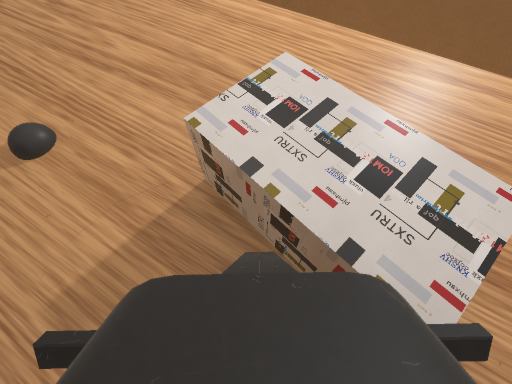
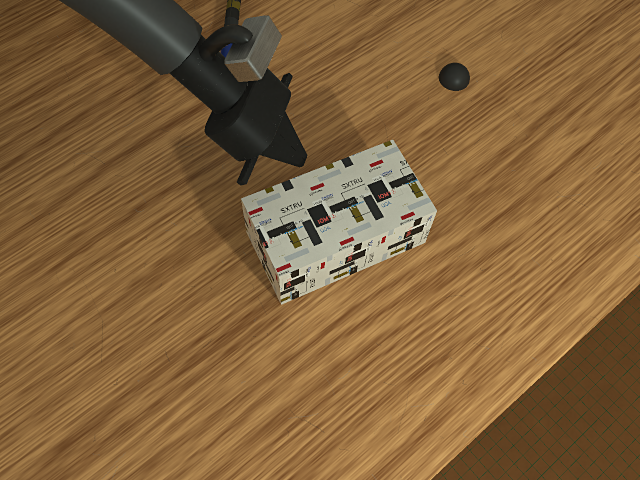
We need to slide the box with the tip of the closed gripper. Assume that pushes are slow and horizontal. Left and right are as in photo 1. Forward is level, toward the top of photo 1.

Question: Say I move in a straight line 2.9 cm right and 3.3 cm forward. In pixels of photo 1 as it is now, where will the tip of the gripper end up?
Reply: (312, 195)

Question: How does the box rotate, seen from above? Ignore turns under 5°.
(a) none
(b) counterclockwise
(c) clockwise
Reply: a
